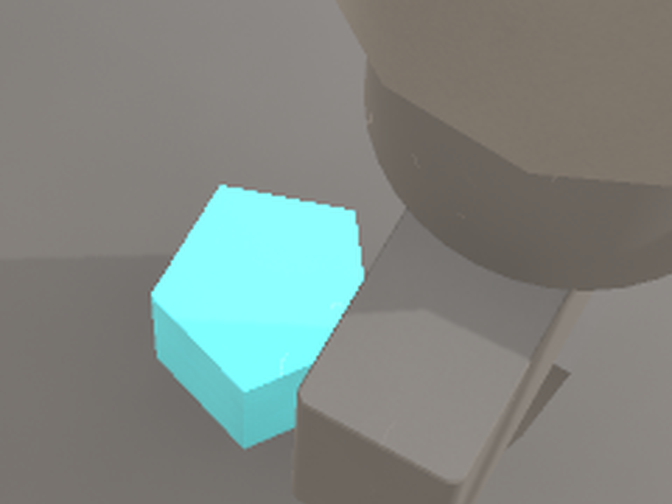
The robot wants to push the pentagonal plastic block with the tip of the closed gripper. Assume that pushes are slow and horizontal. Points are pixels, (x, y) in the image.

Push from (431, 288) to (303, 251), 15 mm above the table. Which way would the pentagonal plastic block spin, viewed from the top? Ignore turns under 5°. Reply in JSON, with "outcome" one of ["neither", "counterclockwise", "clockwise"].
{"outcome": "counterclockwise"}
